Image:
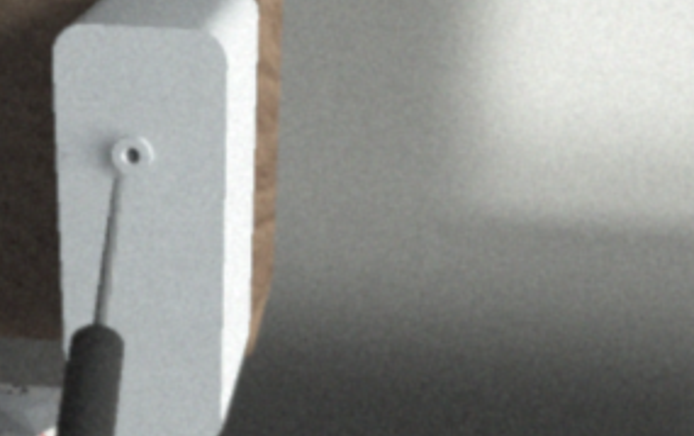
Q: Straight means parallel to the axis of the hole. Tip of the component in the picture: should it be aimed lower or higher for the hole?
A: lower
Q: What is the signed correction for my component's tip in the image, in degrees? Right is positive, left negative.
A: 6.7°
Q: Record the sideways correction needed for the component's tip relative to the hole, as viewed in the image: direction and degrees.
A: Right, 6.7°
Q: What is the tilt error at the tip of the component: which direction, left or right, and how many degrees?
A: Left, 6.7°
